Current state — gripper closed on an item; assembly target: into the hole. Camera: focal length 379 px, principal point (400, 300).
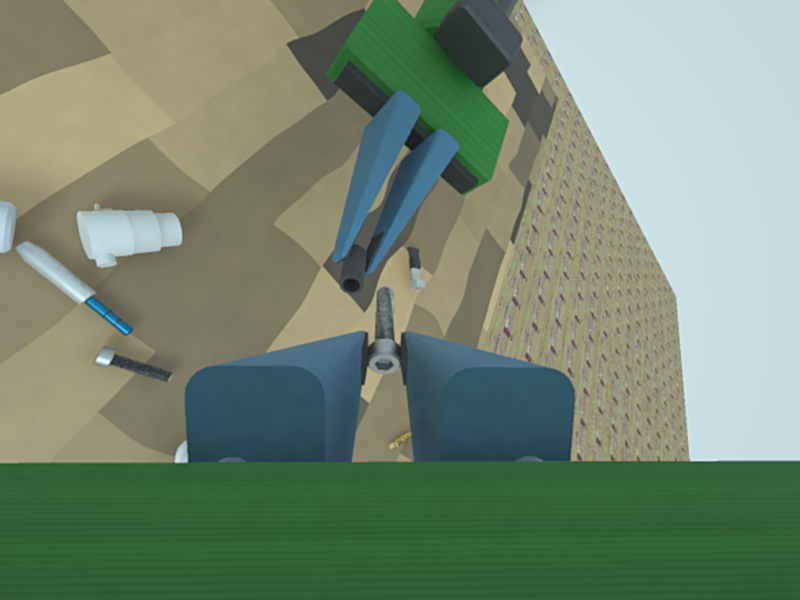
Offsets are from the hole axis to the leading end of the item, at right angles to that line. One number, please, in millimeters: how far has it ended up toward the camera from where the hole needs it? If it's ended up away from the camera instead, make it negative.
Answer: +5.7 mm
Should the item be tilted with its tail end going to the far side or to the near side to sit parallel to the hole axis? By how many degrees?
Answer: 0°
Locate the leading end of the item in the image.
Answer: (385, 293)
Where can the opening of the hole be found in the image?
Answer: (351, 285)
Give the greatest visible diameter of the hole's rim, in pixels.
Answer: 18 px
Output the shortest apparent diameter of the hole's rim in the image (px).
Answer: 14 px
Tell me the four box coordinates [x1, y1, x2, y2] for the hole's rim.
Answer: [342, 278, 360, 292]
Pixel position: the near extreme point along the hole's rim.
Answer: (351, 278)
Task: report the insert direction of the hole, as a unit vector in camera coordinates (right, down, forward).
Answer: [-0.02, -0.64, 0.77]
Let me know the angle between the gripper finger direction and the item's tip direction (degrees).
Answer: 32°
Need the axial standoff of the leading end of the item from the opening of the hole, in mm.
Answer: 11.1 mm
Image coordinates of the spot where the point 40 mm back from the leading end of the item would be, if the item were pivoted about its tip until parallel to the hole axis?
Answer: (384, 361)
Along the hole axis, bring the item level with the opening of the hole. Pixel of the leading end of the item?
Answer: (385, 278)
